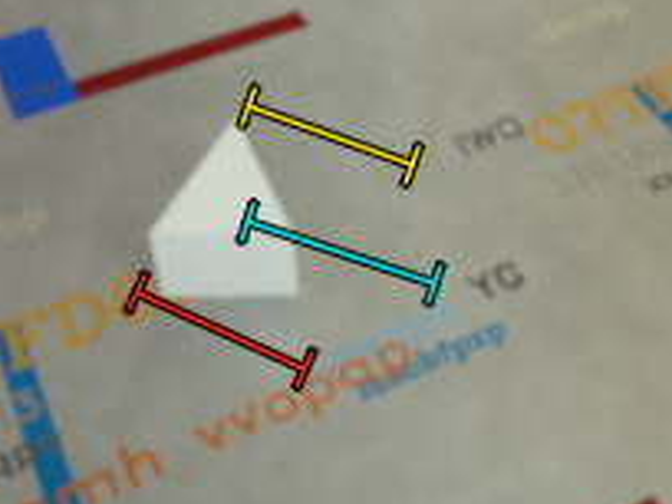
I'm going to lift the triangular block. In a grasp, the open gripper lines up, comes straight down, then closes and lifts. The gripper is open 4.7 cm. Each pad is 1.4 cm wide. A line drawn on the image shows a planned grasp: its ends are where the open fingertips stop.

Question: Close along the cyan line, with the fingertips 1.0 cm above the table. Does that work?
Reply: No.
